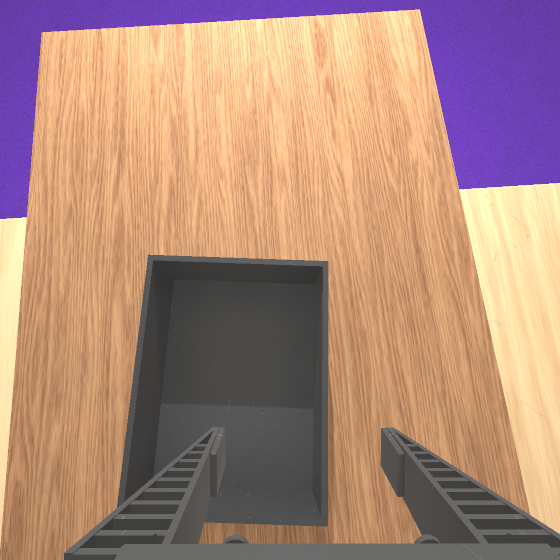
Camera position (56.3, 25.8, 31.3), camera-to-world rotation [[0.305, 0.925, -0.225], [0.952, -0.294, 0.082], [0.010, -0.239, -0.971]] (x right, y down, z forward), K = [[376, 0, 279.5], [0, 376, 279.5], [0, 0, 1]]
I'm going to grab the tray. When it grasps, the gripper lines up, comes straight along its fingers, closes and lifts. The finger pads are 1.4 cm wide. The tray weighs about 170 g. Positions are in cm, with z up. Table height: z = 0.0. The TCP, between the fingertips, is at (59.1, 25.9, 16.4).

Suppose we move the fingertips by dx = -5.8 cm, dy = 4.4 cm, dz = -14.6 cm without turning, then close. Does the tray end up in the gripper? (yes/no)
yes

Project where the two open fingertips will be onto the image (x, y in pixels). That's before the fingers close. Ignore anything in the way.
(283, 317) and (355, 317)

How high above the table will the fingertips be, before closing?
1.8 cm
